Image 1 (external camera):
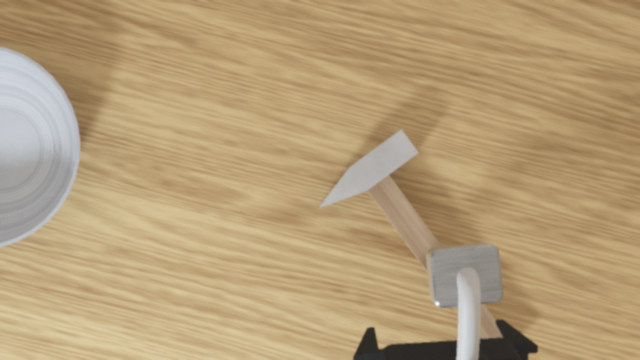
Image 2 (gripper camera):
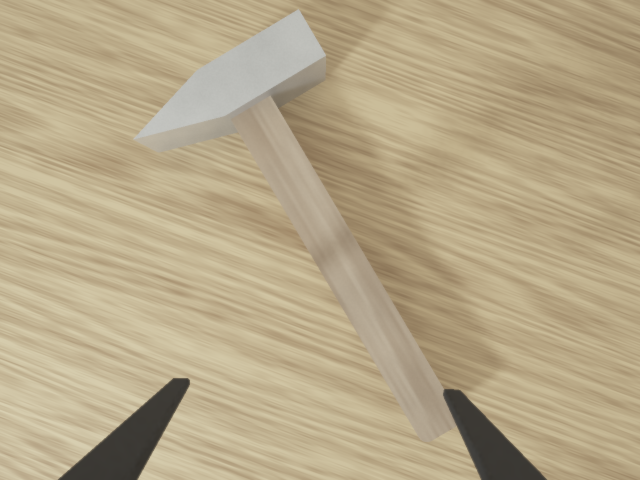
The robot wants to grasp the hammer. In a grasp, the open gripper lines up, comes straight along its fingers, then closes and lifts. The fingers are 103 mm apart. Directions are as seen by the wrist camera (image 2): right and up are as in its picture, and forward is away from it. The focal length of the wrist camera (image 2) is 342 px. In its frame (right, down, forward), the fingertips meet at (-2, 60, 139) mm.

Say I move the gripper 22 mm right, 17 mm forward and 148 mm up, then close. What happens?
The fingers miss it, and close on air.
